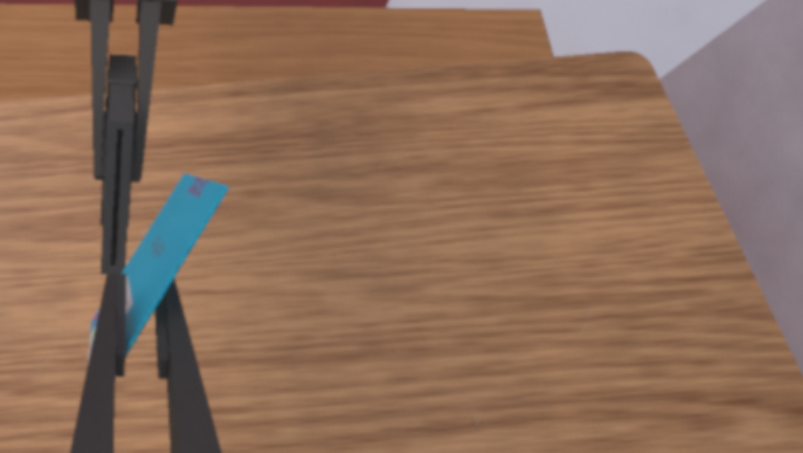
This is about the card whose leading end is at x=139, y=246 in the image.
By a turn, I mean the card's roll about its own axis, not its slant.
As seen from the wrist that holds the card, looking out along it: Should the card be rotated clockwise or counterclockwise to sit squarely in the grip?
counterclockwise
